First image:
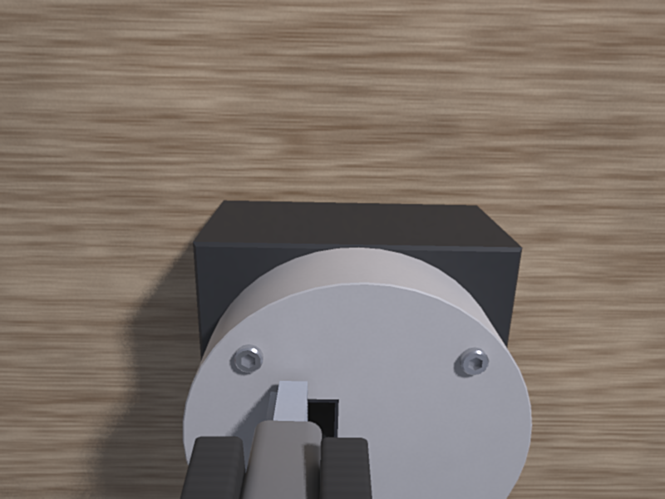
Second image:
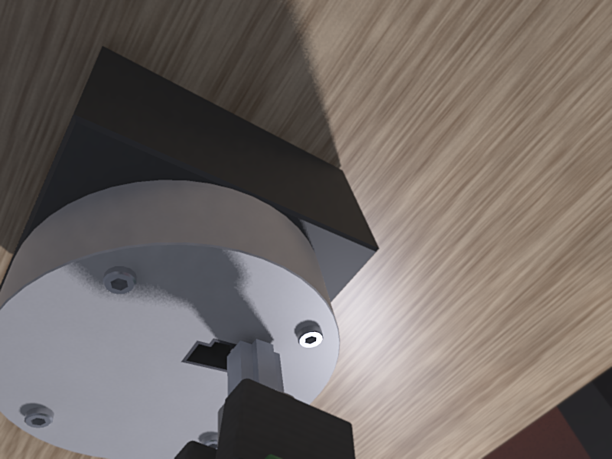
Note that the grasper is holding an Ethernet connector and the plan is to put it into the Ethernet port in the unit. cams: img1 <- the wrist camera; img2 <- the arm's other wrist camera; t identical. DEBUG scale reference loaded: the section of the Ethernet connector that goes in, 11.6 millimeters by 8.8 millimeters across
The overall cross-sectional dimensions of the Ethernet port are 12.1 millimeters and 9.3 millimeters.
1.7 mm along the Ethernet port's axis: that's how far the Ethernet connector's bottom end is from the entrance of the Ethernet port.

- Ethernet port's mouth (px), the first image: (320, 422)
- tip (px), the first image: (293, 400)
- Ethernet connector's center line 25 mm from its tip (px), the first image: (283, 484)
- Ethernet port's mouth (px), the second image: (214, 357)
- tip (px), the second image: (253, 354)
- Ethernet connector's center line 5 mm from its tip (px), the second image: (254, 370)
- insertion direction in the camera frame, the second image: [-0.19, -0.61, 0.77]
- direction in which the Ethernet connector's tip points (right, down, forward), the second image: [-0.14, -0.57, 0.81]
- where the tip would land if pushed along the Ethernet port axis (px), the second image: (252, 349)
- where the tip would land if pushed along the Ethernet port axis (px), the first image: (294, 395)

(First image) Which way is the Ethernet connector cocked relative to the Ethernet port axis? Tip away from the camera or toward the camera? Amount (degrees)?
toward, 4°

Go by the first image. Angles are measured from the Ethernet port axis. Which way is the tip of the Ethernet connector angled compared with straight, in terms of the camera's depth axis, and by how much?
Toward the camera, 4°

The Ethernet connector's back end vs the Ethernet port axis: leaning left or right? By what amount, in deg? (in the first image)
left, 1°

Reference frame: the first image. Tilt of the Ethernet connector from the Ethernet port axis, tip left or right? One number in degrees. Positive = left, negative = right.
-1

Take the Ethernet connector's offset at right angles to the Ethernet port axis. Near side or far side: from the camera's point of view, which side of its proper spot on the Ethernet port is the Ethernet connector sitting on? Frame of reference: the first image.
Near side

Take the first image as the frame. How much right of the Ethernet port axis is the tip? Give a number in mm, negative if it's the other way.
-7

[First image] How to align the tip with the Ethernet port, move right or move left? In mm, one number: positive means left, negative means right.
-7
